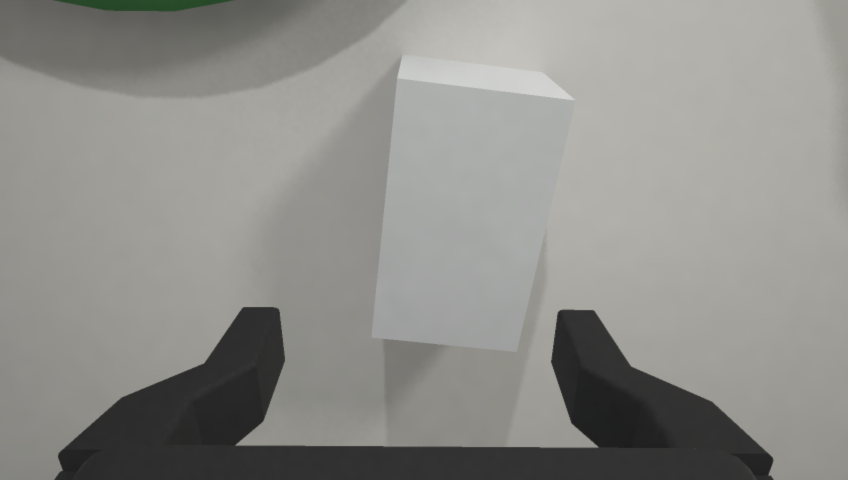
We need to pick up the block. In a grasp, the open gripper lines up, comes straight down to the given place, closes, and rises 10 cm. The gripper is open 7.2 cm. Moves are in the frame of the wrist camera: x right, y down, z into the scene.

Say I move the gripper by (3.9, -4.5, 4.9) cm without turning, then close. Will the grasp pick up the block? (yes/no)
no

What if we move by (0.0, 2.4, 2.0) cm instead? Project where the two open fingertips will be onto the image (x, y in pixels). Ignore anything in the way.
(299, 405) and (538, 406)

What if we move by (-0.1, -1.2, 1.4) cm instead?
(292, 285) and (541, 287)

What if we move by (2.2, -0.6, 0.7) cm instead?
(366, 311) and (625, 313)

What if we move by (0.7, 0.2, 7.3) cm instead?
(346, 310) and (528, 311)

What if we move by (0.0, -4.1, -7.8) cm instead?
(127, 116) and (695, 122)

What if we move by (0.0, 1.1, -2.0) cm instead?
(260, 397) and (574, 399)

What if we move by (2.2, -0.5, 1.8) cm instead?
(372, 309) and (615, 311)

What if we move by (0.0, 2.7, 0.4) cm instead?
(286, 434) and (550, 436)
